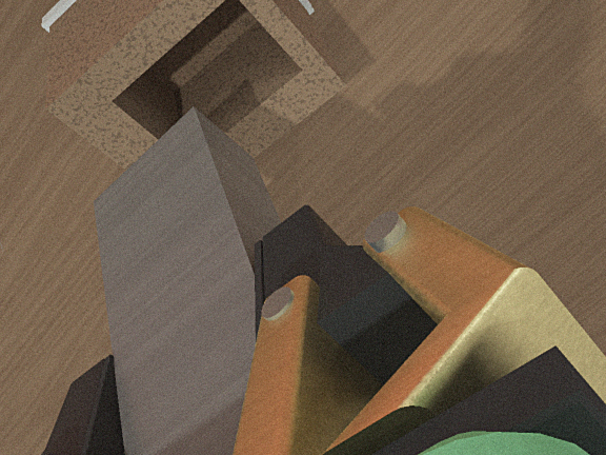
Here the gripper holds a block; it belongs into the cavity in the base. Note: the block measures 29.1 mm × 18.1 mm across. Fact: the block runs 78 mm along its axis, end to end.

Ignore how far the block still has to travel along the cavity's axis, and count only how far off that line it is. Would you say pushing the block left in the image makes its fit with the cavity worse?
Yes

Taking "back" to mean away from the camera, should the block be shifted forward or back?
forward

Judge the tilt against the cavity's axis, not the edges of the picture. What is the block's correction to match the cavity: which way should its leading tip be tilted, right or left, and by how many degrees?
Right, 3.7 degrees

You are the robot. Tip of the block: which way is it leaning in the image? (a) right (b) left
b

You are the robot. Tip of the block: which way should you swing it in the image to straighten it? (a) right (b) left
a

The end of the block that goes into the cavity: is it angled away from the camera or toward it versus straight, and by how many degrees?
Away from the camera, 2.5°

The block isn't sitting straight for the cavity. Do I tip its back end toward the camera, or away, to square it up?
Away

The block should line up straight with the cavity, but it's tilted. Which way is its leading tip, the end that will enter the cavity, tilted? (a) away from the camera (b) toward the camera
a
